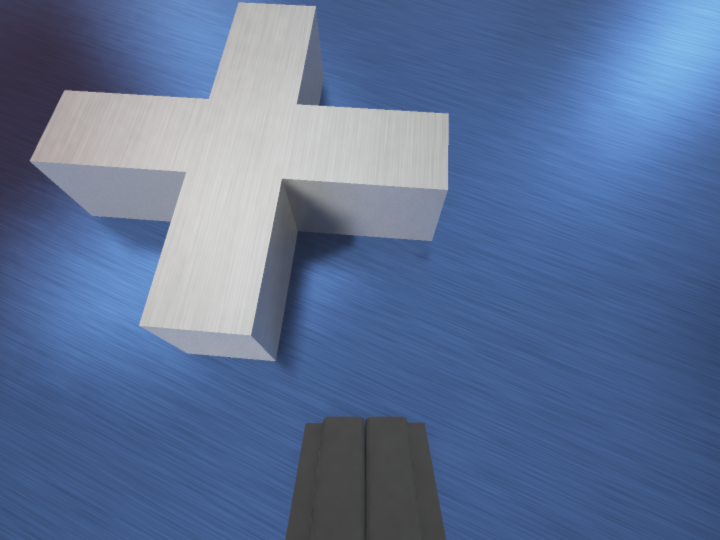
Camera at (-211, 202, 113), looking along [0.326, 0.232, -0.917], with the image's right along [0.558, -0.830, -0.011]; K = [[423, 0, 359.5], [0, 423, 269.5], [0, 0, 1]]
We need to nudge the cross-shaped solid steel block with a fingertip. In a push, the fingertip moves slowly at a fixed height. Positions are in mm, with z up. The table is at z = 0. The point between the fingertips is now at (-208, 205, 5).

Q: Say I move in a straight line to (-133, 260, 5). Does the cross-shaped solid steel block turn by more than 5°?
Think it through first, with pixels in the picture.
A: The push goes from (365, 436) to (350, 131).
In the picture, it goes mostly up.
The center of mass is at (255, 168). Projected to the push's height, it's at (262, 186).
The push's line passes right of the center of mass.
Pushing up, right of the center of mass, turns it counterclockwise.
Answer: Yes

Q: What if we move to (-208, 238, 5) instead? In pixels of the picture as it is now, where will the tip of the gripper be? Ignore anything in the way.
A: (258, 359)
